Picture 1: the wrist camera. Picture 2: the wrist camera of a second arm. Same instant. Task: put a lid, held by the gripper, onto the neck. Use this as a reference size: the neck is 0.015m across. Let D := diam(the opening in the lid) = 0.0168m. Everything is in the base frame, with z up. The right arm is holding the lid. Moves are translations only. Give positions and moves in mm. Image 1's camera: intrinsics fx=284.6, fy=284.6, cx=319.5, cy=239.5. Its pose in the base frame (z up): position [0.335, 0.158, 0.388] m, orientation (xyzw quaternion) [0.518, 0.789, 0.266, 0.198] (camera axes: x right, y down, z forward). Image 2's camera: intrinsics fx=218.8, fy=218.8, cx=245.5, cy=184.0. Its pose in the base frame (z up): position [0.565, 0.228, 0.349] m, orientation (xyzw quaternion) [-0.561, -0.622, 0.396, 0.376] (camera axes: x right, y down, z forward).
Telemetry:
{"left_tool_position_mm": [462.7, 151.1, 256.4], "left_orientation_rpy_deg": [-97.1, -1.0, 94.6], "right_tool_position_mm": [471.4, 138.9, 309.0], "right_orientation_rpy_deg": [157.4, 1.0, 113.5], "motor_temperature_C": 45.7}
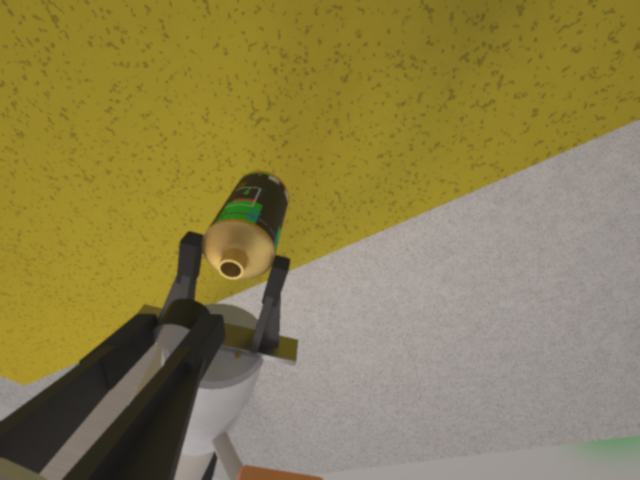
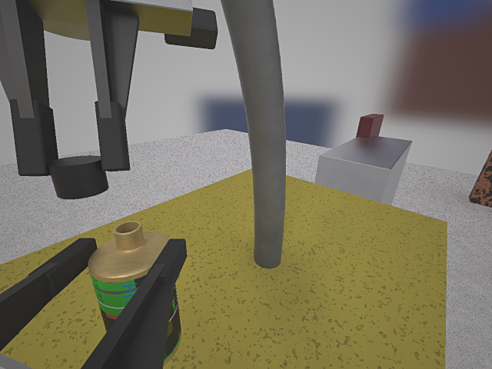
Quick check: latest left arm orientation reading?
[-97.1, -1.0, 94.6]
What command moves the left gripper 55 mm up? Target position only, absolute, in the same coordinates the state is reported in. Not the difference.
[462.7, 151.1, 311.4]
